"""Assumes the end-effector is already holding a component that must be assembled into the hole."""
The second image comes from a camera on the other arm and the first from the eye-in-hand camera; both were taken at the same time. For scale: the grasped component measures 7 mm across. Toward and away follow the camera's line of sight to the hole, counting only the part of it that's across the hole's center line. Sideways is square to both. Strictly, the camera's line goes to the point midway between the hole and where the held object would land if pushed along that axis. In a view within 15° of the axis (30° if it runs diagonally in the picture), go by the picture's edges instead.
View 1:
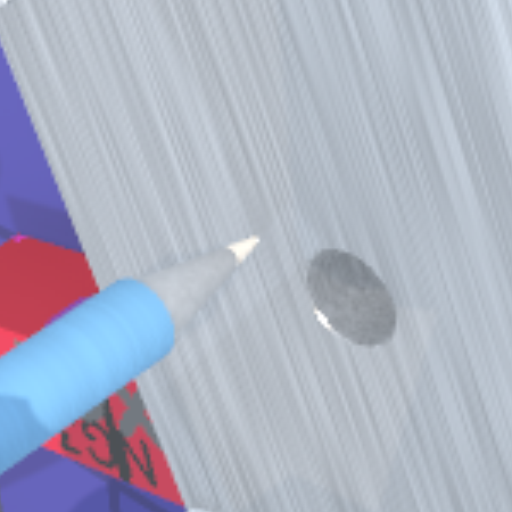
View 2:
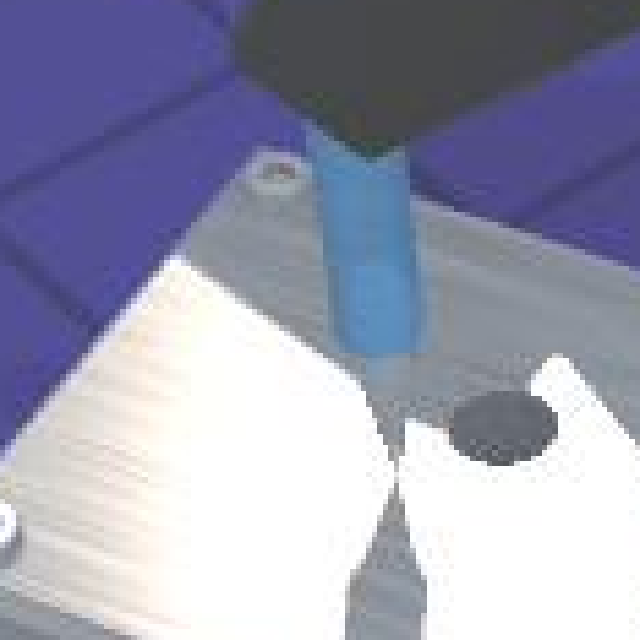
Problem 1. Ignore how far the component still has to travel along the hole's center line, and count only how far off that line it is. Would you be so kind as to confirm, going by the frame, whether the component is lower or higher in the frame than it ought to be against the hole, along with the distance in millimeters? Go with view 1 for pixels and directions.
Higher, 8.5 mm
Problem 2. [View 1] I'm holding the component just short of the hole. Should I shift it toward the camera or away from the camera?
I should shift it toward the camera.
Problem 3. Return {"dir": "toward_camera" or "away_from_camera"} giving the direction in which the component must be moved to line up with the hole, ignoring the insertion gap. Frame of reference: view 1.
{"dir": "toward_camera"}
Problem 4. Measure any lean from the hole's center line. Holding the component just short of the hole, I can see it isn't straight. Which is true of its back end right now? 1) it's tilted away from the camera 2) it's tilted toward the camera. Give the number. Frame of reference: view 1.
2
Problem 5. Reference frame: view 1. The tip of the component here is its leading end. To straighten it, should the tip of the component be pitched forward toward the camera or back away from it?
The tip should be pitched forward toward the camera.
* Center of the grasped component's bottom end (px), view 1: [255, 239]
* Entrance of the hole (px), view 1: [349, 299]
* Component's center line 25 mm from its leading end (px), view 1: [46, 383]
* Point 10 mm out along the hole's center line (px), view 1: [270, 362]
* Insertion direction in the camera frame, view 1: [0.67, -0.47, 0.57]
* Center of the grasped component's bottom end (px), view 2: [397, 470]
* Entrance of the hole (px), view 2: [502, 425]
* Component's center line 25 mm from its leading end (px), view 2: [365, 216]
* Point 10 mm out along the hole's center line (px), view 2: [496, 335]
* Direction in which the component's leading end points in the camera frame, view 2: [0.03, 0.62, 0.78]
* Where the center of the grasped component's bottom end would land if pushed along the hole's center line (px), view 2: [397, 471]
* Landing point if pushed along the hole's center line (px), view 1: [256, 238]
